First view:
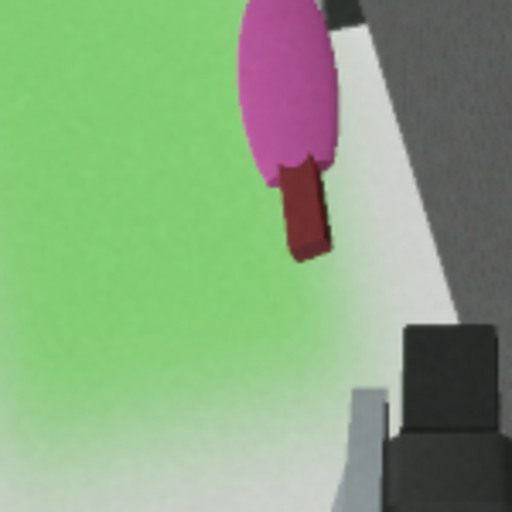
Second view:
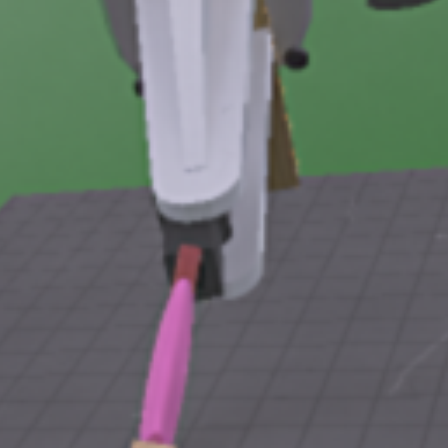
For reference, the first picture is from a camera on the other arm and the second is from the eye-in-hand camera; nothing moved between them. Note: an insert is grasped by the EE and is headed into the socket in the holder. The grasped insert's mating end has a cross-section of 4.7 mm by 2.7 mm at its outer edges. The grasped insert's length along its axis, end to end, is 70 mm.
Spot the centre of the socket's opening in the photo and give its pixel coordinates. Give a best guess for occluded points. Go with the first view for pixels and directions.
(450, 349)
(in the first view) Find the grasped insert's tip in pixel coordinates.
(311, 250)
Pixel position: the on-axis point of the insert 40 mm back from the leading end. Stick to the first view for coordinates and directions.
(278, 18)
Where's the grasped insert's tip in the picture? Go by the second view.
(188, 260)
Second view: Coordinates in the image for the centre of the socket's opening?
(193, 276)
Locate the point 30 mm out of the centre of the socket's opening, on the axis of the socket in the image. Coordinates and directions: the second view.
(194, 417)
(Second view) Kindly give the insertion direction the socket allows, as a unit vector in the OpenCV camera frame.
[0.02, -0.66, 0.75]
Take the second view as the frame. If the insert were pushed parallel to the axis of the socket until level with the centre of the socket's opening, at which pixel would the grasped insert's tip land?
(188, 189)
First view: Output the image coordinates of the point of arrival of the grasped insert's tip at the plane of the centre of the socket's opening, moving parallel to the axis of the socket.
(300, 364)
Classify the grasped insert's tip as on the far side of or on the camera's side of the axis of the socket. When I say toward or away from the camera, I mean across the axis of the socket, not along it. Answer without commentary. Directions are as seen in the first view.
Far side
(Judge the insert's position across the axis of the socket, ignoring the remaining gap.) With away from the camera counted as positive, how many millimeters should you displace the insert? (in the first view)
-3.4 mm
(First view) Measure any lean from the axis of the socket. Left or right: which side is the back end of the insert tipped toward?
Left
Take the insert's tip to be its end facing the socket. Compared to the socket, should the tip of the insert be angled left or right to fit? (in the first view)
Left.
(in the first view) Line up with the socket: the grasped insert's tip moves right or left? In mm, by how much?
Right, 15.2 mm
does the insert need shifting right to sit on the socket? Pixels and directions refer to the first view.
yes
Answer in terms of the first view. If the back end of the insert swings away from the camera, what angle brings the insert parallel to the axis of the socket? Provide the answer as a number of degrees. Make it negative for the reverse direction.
2.8
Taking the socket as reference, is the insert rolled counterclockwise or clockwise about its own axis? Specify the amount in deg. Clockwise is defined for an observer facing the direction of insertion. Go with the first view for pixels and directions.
Clockwise, 19.3 degrees
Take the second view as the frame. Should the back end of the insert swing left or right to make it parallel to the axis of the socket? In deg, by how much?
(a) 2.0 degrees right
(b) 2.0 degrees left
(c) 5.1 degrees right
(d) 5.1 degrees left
c
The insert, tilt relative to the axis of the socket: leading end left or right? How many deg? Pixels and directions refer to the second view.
Right, 5.1 degrees
